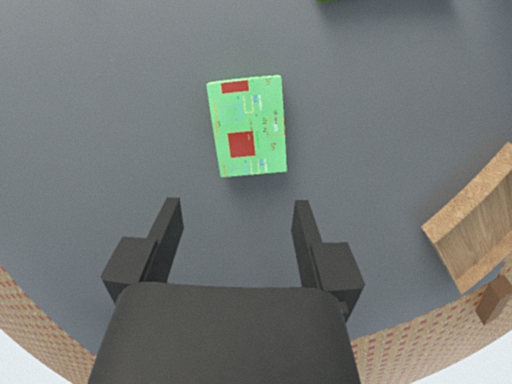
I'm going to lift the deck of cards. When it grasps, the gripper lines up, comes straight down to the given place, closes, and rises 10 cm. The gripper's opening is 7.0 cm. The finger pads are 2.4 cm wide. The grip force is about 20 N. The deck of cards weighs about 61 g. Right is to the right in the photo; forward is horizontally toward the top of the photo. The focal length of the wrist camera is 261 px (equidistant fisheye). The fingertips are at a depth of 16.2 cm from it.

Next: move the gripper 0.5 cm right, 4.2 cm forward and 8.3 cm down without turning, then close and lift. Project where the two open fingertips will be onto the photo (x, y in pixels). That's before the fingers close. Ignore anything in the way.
[205, 115] and [287, 117]

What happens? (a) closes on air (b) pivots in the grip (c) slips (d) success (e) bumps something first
d

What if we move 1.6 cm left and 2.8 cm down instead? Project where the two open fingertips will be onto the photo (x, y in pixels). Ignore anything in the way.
[170, 191] and [266, 193]
